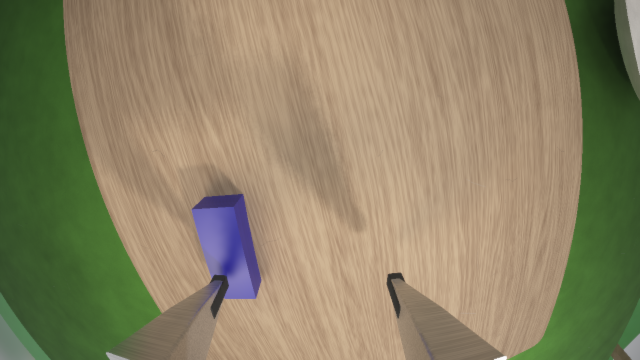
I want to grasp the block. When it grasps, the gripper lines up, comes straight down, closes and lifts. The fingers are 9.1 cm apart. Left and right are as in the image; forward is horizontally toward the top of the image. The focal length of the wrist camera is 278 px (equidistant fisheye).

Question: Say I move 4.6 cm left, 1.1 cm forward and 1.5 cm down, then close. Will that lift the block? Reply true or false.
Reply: true
